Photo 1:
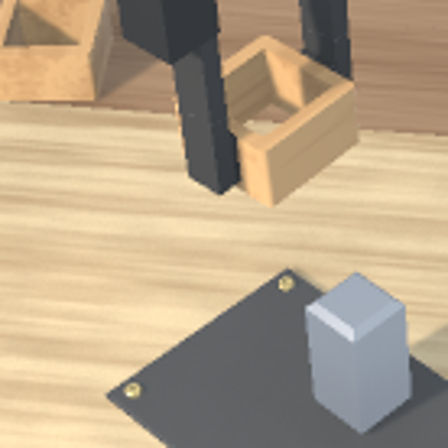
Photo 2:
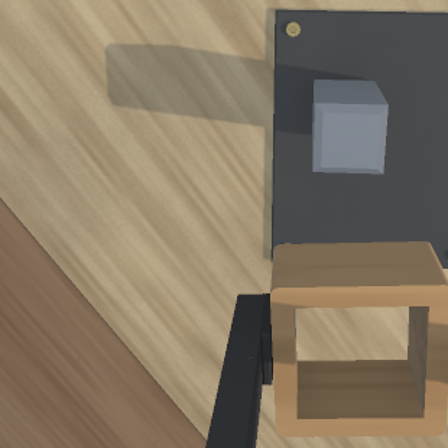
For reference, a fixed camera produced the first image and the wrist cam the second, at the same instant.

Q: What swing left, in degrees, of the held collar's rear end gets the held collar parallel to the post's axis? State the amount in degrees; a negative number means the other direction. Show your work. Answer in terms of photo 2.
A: Leading end at (352, 311)
10 mm back along its center line: (356, 338)
If it were straight, that would be at (355, 338)
The difference has a component of 1.0 px right
At about 5.11 px/mm, that's 1.0 / 5.11 = 0.2 mm
Its rear end leans asin(0.2 / 10) = 1° that way, so its leading end points left
Final answer: 1

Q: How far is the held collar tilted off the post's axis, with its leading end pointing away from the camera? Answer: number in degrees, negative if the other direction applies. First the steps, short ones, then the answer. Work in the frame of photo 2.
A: Leading end at (352, 311)
10 mm back along its center line: (356, 338)
If it were straight, that would be at (355, 338)
The difference has a component of 0.3 px farther from the camera
At about 4.43 px/mm, that's 0.3 / 4.43 = 0.1 mm
Its rear end leans asin(0.1 / 10) = 1° that way, so its leading end points closer to the camera
Final answer: -1

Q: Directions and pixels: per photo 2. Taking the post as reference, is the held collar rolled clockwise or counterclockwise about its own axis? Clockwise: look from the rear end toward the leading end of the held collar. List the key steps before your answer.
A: Across its leading end, its midline runs from (275, 313) to (428, 310)
Matched to the post, that would run from (275, 309) to (428, 314)
So it's rolled about 3° counterclockwise
Final answer: counterclockwise

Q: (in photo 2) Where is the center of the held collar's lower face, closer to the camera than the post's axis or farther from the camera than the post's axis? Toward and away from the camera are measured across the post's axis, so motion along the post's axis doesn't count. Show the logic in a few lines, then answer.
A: Photo 2: leading end at (352, 311), post at (350, 141)
Photo 1: leading end at (271, 147), post at (354, 301)
Let g be the gap along the axis, d the offset away from photo 2's camera, and s the offset to the right in photo 2
s ≈ -6.1 mm
In photo 2 it looks 35.2 mm out along the axis: 0.27 g + 0.96 d + 0.07 s = 35.2
In photo 1 it looks 40.1 mm out along the axis: 0.71 g + 0.43 d - 0.56 s = 40.1
Solving: g = 35.2 mm, d = 27.2 mm
Final answer: farther
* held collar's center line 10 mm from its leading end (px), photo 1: (267, 117)
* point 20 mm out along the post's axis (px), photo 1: (349, 244)
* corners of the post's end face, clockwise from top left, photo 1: (315, 302), (355, 273), (394, 299), (353, 329)
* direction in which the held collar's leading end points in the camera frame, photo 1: [0.04, 0.76, 0.65]
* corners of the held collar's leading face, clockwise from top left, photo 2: (273, 243), (432, 240), (426, 375), (278, 377)
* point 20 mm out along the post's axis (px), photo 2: (356, 165)
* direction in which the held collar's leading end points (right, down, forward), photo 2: [0.04, -0.31, 0.95]
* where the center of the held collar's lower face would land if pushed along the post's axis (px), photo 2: (343, 242)
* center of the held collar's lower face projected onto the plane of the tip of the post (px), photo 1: (283, 249)

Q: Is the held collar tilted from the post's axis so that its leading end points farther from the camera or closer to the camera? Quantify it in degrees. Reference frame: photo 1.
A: 1° farther
